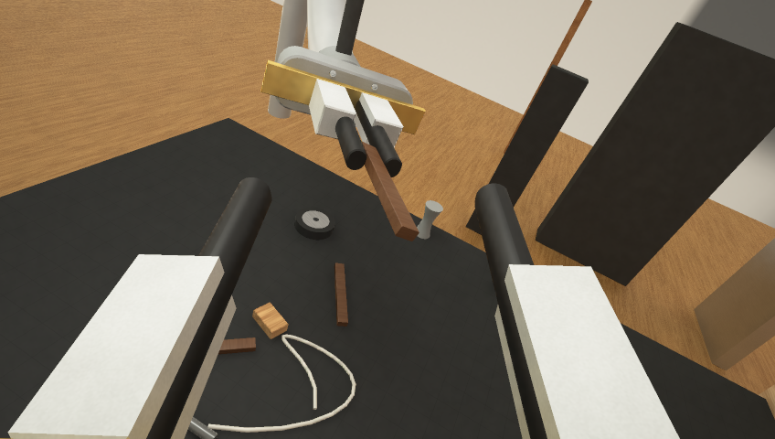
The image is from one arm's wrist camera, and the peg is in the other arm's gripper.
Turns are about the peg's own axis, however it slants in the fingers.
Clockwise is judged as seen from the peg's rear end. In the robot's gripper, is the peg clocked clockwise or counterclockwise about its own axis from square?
counterclockwise
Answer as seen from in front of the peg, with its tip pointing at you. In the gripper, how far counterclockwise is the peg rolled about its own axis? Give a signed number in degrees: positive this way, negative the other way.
-11.6
